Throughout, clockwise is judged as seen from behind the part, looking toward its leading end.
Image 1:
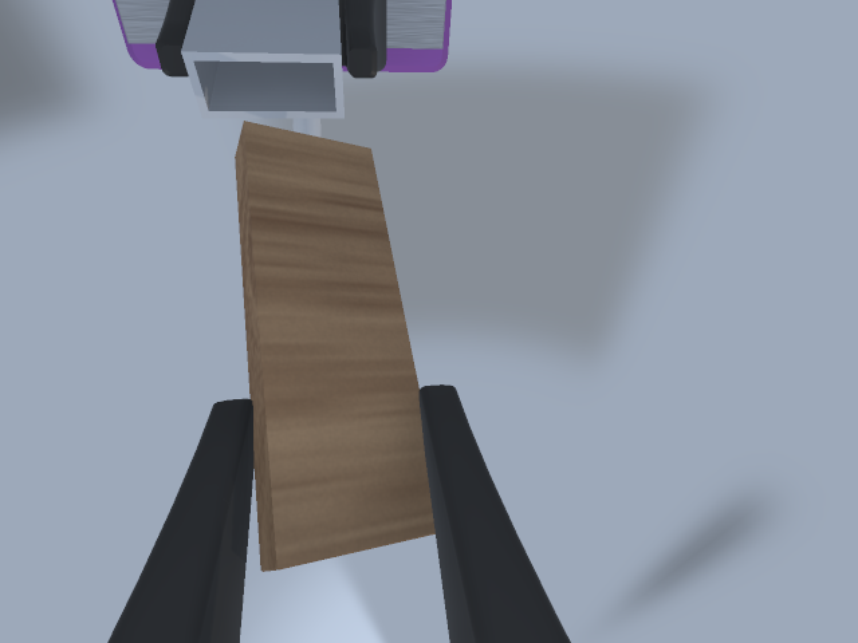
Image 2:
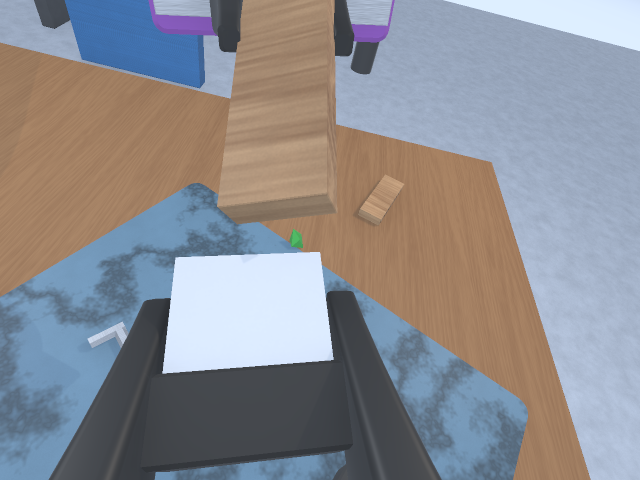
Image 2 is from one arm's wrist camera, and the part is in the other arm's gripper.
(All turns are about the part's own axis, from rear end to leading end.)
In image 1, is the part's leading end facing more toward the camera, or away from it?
Away
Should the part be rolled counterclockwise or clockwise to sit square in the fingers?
Counterclockwise
